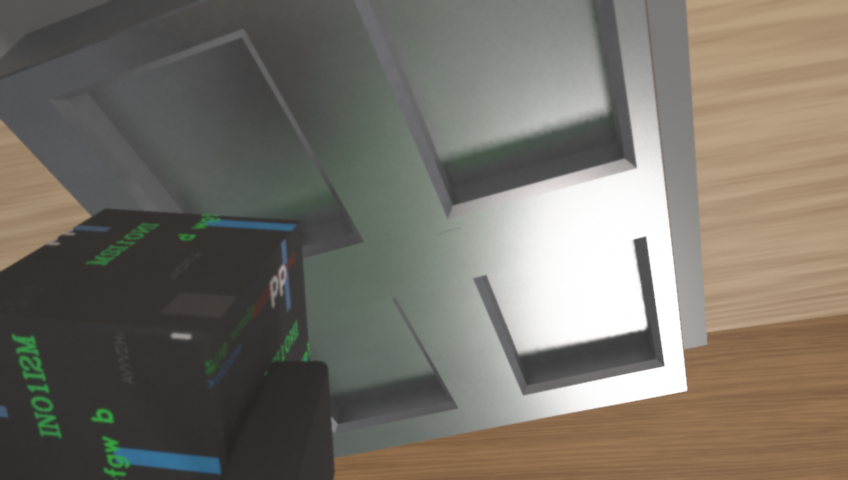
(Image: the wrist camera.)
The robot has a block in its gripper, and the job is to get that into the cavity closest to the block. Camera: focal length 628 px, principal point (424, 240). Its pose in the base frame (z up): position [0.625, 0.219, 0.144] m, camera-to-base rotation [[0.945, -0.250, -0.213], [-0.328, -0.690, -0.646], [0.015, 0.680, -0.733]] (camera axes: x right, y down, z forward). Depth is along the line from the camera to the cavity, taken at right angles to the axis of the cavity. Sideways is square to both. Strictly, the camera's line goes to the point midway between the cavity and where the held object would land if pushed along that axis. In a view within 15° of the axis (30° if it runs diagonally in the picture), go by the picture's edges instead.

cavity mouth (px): (222, 177)
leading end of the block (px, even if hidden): (218, 330)
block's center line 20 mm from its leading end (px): (168, 393)
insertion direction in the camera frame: [-0.01, -0.68, 0.73]
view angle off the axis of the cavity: 40°
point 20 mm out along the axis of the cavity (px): (199, 239)
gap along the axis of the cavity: 32 mm
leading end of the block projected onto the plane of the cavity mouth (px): (249, 223)
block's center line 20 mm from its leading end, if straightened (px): (193, 421)

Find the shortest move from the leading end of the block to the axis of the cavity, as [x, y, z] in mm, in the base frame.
[1.0, 13.7, 0.0]

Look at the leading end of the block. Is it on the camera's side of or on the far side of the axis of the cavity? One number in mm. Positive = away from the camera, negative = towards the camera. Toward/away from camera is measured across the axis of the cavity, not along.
11

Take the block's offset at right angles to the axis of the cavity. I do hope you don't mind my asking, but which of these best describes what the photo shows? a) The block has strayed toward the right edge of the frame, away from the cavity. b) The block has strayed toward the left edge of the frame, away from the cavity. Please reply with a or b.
a

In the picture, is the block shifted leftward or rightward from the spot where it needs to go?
It's shifted rightward.

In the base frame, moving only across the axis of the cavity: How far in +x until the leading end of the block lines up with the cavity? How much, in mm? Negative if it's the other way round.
1

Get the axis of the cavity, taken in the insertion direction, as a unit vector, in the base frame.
[0.00, 0.00, -1.00]

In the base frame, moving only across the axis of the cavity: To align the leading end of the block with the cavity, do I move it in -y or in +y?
+y

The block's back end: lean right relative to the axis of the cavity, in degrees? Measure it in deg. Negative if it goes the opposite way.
-15

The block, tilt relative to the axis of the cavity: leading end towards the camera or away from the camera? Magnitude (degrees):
14° away

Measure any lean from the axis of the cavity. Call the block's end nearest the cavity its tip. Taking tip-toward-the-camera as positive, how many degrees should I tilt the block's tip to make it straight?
14 degrees

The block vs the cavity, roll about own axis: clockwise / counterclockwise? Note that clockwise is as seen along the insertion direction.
clockwise
